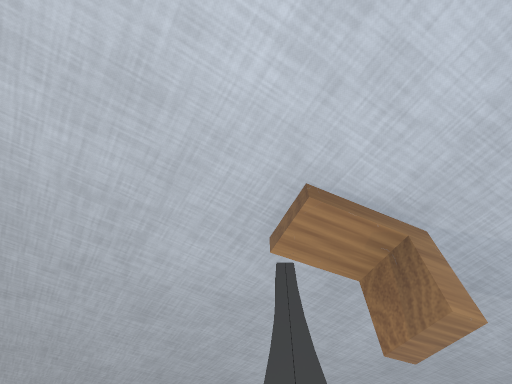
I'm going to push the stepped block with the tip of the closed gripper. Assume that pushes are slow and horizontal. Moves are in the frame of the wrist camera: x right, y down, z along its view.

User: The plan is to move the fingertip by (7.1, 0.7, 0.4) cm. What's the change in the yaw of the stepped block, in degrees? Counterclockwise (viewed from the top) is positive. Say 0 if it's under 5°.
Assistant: -24

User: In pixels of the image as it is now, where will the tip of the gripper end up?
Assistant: (456, 284)

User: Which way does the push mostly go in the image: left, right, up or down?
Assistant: right

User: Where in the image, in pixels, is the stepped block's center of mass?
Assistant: (377, 267)

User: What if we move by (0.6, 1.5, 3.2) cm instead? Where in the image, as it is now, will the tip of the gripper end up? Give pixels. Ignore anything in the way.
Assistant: (289, 282)
